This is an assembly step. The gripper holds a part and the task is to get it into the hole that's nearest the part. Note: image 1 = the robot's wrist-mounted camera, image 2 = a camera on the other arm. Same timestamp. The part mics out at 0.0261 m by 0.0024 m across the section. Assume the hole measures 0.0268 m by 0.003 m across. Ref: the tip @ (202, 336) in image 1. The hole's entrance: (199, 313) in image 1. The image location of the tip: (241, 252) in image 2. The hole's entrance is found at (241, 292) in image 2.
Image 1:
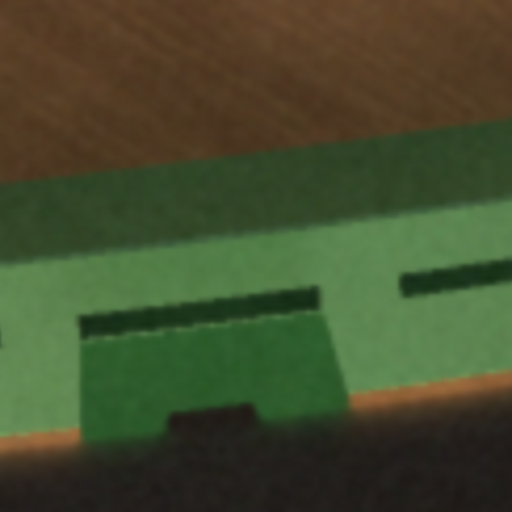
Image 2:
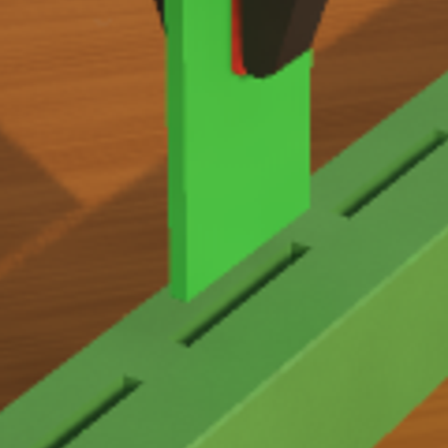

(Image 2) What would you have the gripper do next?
It's lined up and straight, so push it straight in.
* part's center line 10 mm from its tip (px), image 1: (209, 382)
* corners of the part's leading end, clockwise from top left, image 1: (79, 341), (323, 310), (324, 330), (82, 361)
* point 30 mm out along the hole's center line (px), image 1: (219, 458)
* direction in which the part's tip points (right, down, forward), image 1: [-0.03, -0.27, 0.96]
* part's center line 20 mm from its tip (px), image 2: (241, 101)
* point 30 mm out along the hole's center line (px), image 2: (241, 67)
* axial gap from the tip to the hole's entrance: 6 mm
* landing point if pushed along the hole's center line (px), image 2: (241, 292)
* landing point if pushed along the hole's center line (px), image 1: (199, 313)
